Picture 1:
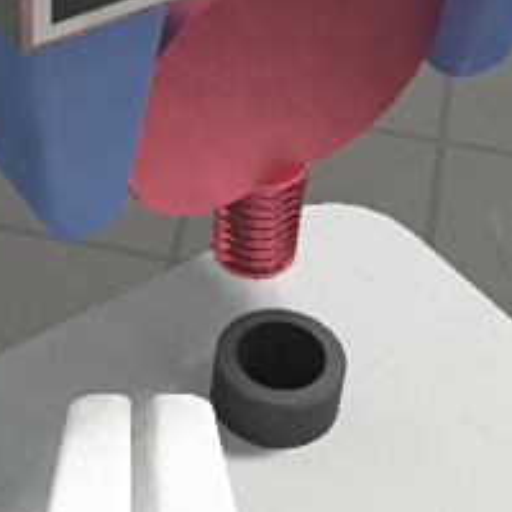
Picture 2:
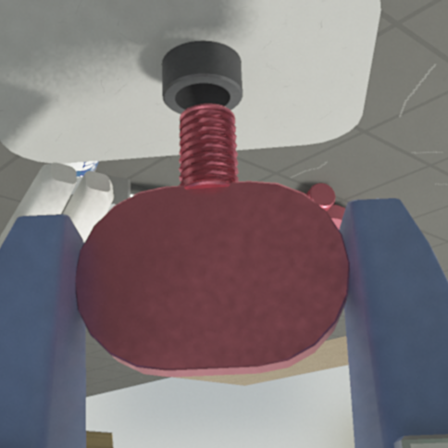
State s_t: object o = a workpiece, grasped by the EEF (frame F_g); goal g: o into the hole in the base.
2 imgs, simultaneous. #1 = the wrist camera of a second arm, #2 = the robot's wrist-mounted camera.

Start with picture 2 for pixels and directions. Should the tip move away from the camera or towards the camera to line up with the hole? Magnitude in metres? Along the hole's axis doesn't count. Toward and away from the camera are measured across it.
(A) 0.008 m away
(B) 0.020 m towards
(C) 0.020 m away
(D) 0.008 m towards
A
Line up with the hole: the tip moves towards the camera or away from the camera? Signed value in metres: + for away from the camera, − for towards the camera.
0.008
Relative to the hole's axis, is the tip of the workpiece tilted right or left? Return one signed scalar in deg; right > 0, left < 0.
0
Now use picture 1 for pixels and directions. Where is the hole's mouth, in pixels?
x=281, y=355
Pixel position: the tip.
x=252, y=250
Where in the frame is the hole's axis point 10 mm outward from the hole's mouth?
x=290, y=295
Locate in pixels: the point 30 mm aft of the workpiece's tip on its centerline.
x=276, y=46
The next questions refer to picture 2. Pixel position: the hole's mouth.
x=202, y=98
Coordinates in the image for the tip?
x=207, y=117
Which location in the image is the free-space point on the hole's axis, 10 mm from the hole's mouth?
x=204, y=146
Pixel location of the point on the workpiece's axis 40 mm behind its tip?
x=213, y=348
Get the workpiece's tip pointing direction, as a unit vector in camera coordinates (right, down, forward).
[-0.02, -0.94, 0.34]
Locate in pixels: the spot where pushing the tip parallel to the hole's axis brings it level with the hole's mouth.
x=205, y=72
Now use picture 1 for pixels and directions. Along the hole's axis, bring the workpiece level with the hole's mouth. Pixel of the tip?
x=245, y=304
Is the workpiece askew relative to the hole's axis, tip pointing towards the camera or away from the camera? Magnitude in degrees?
0 deg
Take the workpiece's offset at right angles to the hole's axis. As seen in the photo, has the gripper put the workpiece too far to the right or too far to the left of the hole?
It has put it too far to the left.
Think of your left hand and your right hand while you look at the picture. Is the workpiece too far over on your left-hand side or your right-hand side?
It's too far over on the left-hand side.
